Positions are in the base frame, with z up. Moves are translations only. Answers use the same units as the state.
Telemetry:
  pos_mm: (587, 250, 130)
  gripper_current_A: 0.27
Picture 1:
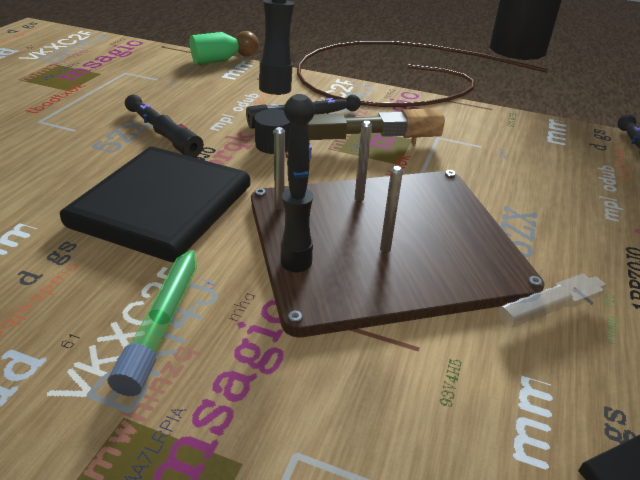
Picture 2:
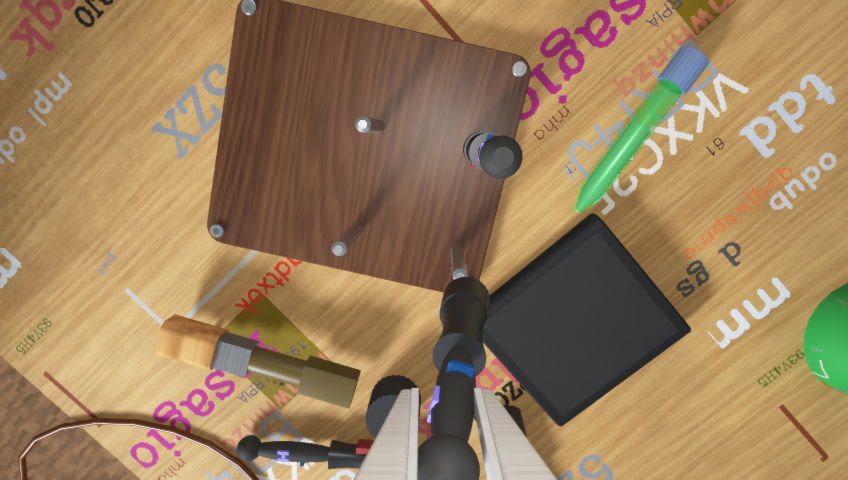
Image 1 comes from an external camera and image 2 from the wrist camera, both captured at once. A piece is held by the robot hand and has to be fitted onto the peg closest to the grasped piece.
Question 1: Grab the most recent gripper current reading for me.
0.27 A
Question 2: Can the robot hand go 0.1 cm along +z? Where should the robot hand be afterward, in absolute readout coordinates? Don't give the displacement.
(587, 250, 131)
